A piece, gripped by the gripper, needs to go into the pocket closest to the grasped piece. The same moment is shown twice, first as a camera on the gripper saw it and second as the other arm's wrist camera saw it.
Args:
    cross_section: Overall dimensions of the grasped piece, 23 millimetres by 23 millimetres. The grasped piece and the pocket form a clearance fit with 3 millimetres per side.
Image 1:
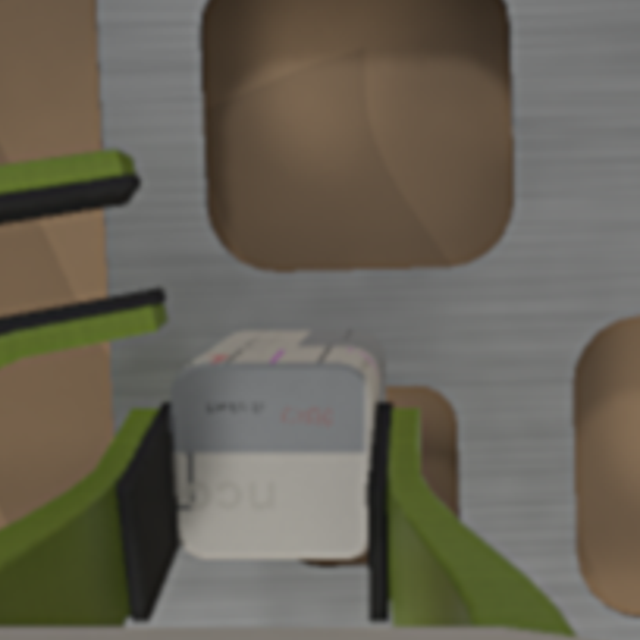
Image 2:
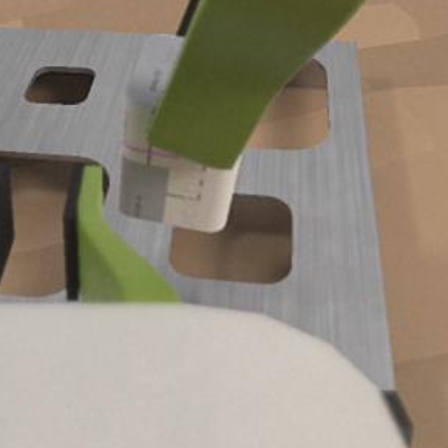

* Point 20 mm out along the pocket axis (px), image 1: [365, 492]
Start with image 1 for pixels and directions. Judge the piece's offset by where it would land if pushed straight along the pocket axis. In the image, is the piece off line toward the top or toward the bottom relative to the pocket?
Toward the top
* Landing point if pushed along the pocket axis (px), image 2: [178, 255]
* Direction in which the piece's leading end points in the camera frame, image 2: [-0.07, 0.72, 0.69]
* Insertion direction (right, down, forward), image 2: [0.05, 0.76, 0.65]
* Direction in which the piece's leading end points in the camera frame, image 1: [0.01, -0.17, 0.99]
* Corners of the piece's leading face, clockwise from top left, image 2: [137, 144], [231, 162], [221, 234], [116, 214]
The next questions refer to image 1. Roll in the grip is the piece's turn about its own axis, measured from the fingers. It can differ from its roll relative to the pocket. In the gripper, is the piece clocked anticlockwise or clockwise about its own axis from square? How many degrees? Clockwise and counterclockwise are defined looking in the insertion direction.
0°
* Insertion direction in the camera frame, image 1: [-0.02, -0.04, 1.00]
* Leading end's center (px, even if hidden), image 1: [304, 412]
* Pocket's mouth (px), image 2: [231, 234]
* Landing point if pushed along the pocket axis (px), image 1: [316, 403]
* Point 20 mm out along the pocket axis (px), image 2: [234, 173]
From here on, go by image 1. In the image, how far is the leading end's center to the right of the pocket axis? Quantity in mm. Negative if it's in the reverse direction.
-8
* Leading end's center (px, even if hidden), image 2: [176, 187]
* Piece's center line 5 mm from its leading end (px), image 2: [179, 170]
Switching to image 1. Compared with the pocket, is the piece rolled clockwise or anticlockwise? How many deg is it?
Clockwise, 2°
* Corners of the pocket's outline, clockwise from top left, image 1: [276, 389], [456, 383], [461, 562], [282, 568]
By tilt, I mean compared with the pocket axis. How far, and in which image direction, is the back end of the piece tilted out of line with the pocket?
2° to the left
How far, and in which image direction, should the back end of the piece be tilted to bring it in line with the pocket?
2° to the right
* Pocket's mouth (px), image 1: [369, 476]
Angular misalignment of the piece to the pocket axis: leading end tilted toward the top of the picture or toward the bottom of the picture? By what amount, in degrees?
Up, 7°
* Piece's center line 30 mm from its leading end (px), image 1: [273, 461]
